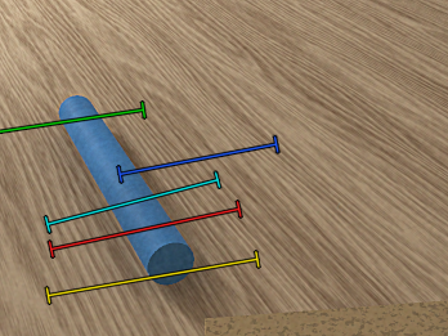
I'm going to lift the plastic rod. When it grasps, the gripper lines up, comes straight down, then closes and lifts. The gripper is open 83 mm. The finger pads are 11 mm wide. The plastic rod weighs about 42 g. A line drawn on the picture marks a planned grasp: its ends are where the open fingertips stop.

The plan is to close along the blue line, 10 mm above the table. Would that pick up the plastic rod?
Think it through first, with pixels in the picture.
Open fingertips: [119, 174] and [276, 144]
Way in: a finger hits the plastic rod at [111, 152].
Answer: No
